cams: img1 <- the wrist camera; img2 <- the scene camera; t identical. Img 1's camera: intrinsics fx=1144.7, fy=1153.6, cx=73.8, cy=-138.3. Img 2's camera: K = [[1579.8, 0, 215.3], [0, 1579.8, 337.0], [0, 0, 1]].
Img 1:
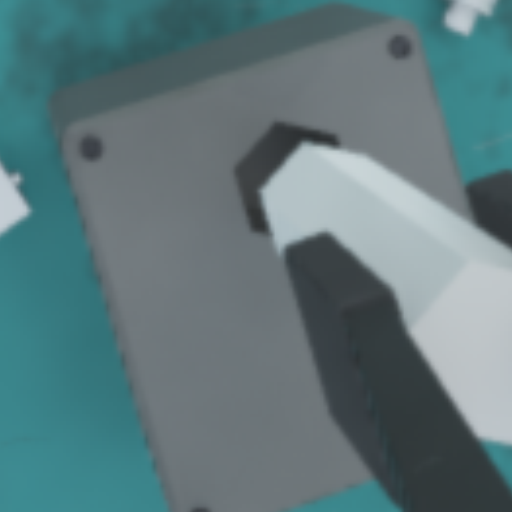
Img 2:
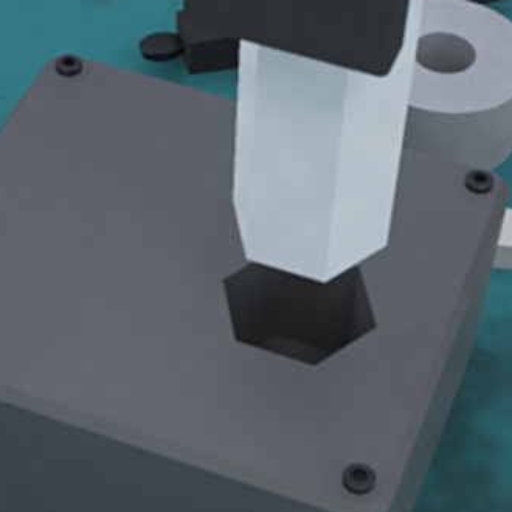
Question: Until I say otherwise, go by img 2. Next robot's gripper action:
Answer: It's lined up and straight, so guide it straight in.
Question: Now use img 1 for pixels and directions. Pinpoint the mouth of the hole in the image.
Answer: [294, 182]
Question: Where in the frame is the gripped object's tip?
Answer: [322, 205]
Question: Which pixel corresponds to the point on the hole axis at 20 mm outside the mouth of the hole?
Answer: [324, 208]
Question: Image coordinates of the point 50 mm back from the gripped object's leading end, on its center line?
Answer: [429, 296]
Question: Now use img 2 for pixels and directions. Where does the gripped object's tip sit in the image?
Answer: [308, 222]
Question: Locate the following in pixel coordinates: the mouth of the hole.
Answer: [298, 303]
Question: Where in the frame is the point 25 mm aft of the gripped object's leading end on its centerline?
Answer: [321, 97]
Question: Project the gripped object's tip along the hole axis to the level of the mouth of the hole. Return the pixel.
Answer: [300, 303]
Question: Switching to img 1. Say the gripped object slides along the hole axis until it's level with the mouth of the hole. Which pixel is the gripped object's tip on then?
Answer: [294, 181]
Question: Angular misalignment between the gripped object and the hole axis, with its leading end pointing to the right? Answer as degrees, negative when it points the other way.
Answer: 0
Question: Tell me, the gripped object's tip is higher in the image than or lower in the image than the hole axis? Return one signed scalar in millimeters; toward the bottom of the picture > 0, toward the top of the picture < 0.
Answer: -0.3
